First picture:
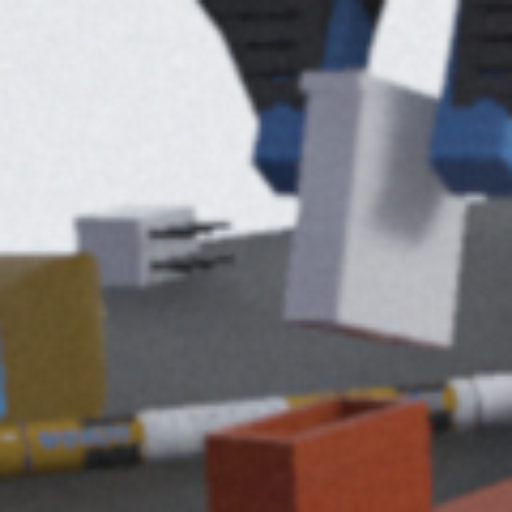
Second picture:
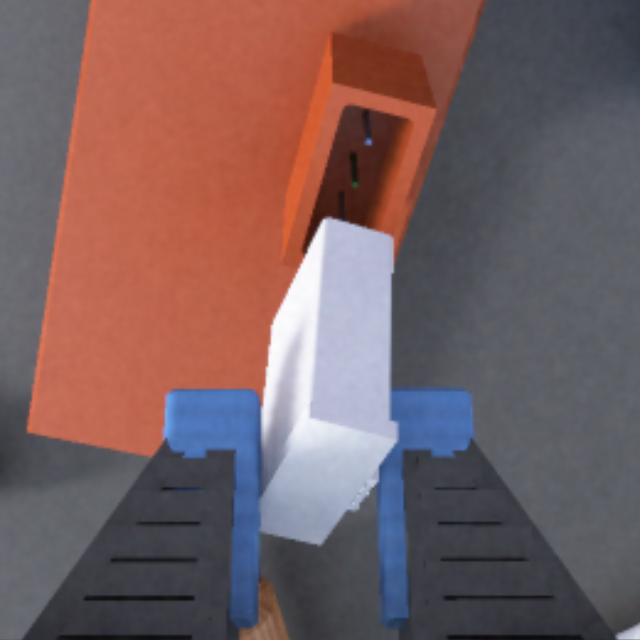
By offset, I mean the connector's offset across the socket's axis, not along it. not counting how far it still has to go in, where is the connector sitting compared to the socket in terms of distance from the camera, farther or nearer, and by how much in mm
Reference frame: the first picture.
farther, 6.7 mm

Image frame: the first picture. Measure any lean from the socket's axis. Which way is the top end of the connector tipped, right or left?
It's tipped right.

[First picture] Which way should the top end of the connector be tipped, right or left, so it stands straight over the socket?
It should be tipped left.

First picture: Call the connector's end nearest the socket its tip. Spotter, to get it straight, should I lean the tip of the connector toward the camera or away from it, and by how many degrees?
Away from the camera, 14°

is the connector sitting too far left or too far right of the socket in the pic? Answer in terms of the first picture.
too far right
